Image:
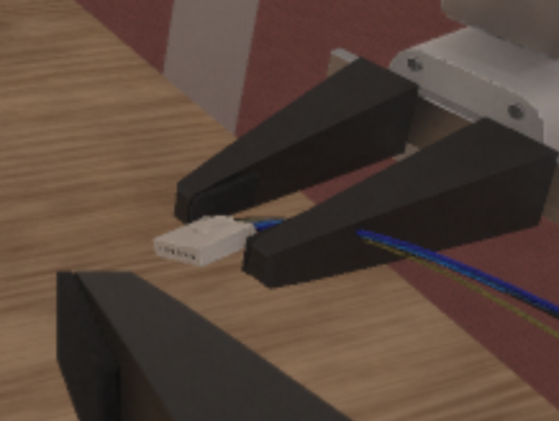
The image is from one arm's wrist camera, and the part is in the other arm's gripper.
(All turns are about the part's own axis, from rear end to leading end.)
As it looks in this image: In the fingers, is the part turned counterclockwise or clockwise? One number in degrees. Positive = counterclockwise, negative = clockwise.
27
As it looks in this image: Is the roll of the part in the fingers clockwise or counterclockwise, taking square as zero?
counterclockwise
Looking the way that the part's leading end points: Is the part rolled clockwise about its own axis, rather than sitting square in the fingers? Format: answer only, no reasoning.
yes
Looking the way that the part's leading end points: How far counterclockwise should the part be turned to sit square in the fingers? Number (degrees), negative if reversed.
27
